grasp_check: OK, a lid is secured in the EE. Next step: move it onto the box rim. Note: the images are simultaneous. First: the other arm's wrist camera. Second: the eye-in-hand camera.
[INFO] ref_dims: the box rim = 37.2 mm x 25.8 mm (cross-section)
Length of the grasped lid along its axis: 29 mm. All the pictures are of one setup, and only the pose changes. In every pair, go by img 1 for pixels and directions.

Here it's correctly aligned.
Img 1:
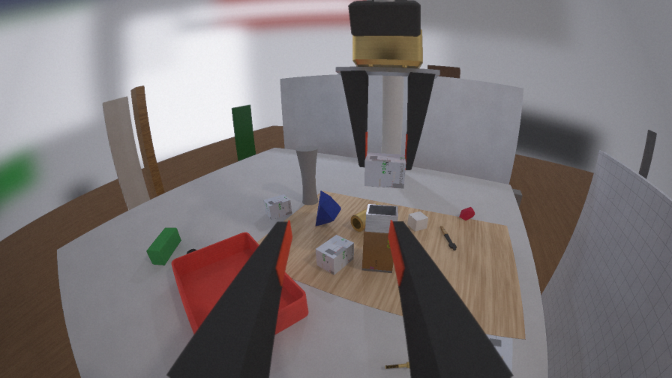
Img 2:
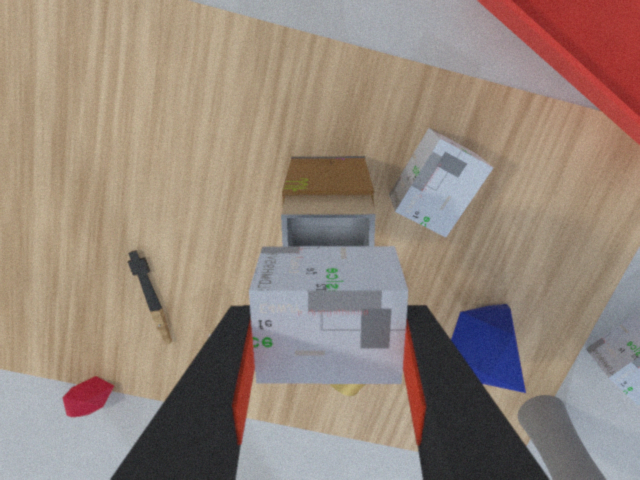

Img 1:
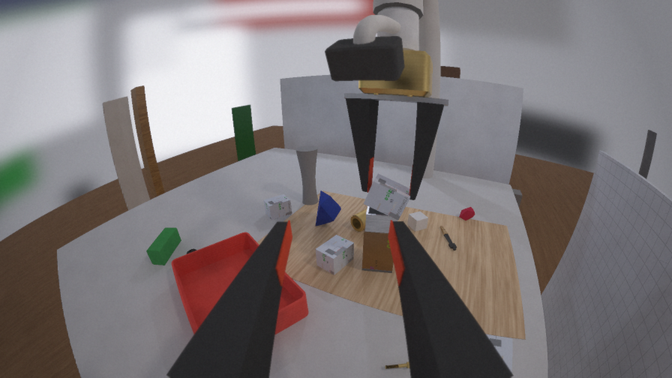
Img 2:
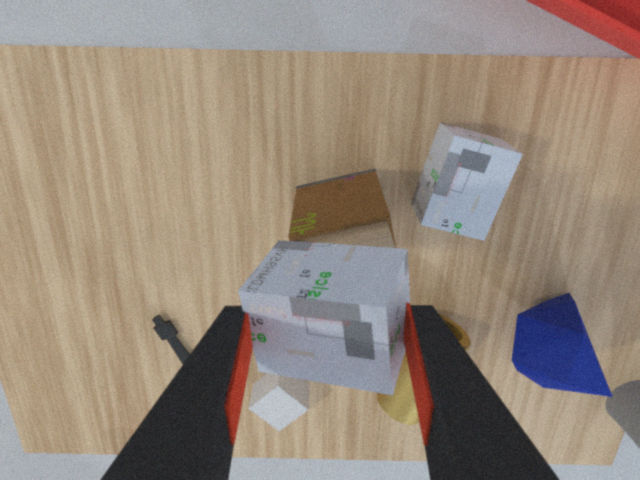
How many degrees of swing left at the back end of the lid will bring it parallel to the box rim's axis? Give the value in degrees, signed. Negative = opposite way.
20.1

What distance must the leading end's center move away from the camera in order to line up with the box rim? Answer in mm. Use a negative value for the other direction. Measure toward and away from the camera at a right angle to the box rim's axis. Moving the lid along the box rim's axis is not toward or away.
7.6

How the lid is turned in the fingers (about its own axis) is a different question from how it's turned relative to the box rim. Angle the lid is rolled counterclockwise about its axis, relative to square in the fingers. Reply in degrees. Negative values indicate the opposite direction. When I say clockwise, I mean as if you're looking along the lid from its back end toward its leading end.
7.0

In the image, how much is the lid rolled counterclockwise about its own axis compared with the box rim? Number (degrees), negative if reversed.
-6.9
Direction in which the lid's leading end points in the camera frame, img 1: [-0.32, 0.85, 0.42]

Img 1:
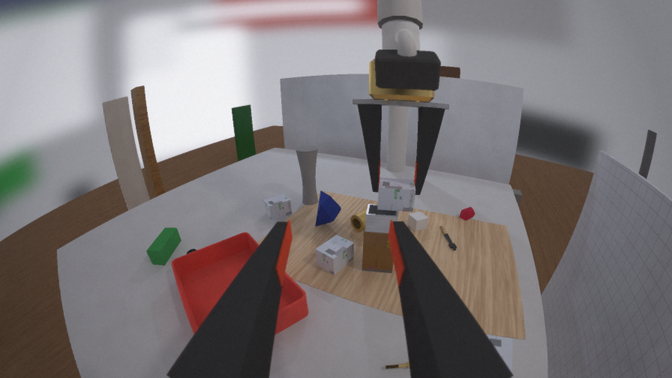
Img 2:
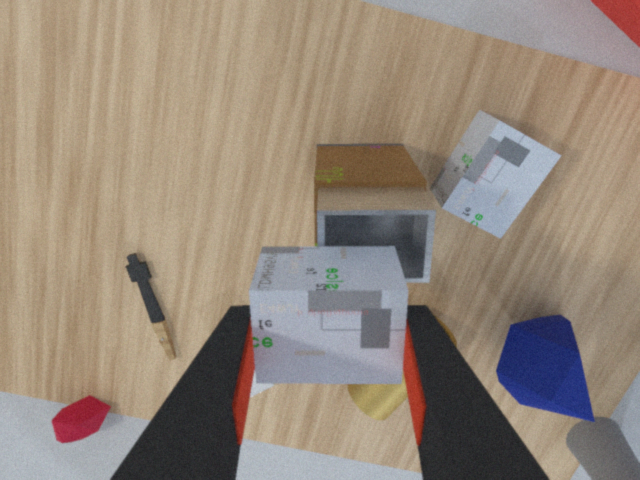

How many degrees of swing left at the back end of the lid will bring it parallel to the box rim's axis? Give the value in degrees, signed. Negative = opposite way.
0.0

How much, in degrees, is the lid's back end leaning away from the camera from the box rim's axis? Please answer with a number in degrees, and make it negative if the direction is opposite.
0.0

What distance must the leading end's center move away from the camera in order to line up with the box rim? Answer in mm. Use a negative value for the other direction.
-15.1

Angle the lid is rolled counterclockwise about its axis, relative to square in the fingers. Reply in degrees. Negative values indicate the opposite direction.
0.0

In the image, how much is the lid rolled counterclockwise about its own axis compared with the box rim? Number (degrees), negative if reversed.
0.0
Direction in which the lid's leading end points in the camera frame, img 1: [0.02, 0.91, 0.41]

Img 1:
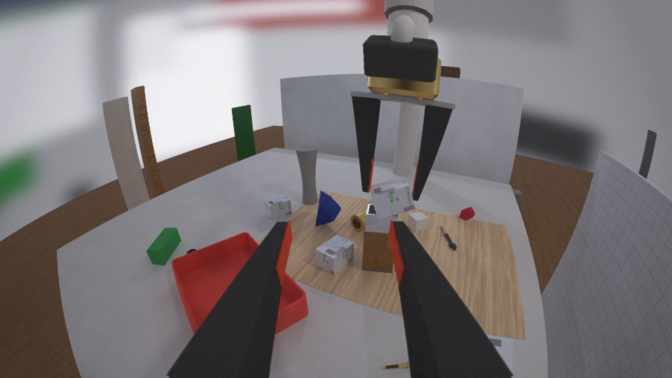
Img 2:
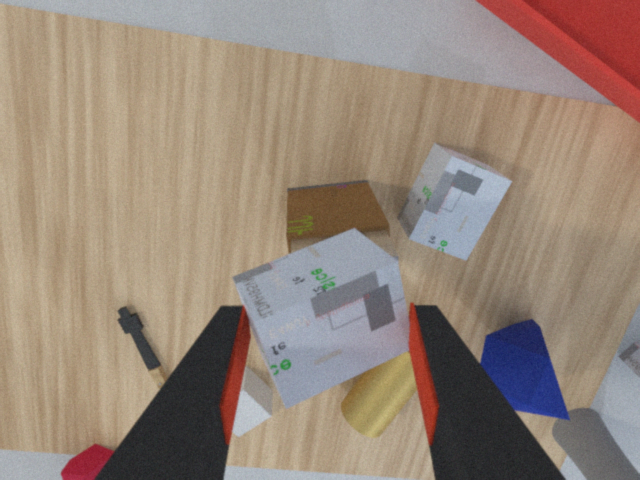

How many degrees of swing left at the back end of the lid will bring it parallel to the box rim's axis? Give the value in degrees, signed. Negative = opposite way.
-18.0

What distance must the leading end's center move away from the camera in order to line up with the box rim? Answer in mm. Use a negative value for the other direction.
6.8

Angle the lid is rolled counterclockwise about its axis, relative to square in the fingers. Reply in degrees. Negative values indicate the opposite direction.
13.9

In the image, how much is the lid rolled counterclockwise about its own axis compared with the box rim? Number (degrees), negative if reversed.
8.6
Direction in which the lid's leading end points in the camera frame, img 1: [0.32, 0.89, 0.33]
